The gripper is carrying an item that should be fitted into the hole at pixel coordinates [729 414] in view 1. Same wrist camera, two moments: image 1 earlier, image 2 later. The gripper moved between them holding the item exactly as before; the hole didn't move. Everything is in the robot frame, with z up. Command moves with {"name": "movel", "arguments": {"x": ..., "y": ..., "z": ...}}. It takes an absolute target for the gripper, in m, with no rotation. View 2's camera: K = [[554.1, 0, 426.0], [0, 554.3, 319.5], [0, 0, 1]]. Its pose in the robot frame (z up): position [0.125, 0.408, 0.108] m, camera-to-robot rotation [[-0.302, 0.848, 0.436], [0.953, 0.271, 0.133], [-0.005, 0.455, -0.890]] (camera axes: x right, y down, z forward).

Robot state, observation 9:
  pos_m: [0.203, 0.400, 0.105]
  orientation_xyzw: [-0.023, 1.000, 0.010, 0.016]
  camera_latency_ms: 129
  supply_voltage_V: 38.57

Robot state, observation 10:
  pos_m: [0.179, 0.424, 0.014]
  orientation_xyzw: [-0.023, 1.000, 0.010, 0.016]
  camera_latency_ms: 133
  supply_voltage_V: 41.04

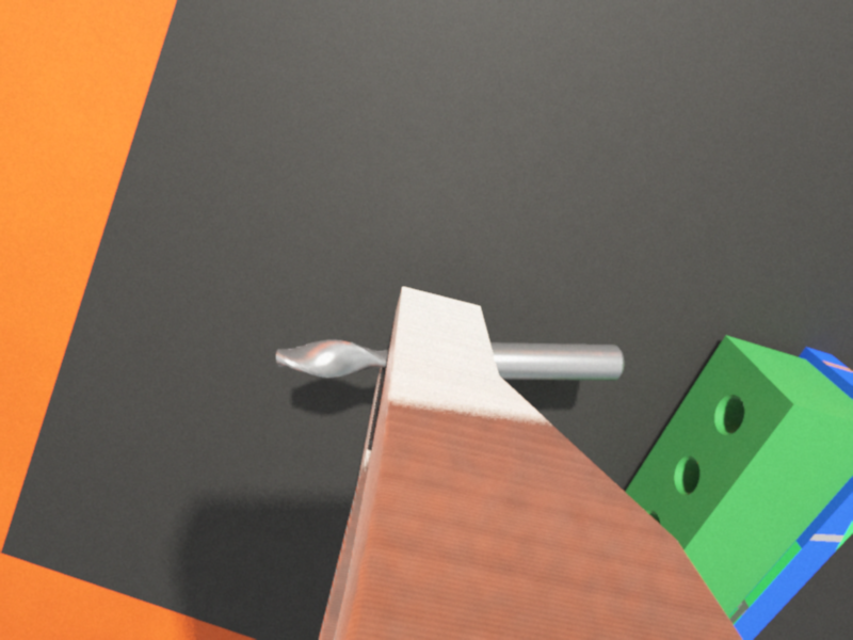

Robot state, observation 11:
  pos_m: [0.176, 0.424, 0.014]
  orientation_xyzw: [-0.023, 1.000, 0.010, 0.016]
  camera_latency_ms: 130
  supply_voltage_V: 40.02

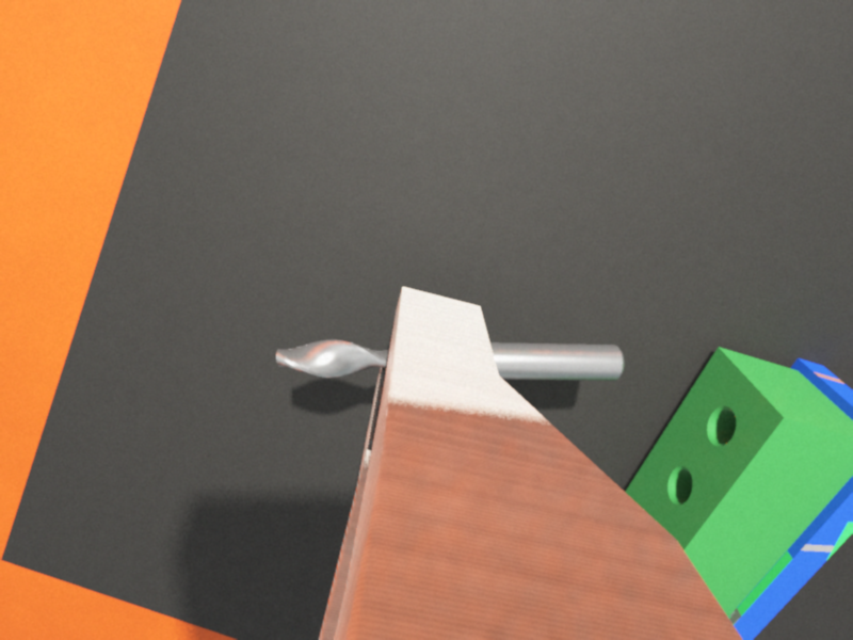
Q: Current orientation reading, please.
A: [-0.023, 1.000, 0.010, 0.016]
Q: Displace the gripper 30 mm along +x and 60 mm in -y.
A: {"name": "movel", "arguments": {"x": 0.206, "y": 0.364, "z": 0.014}}
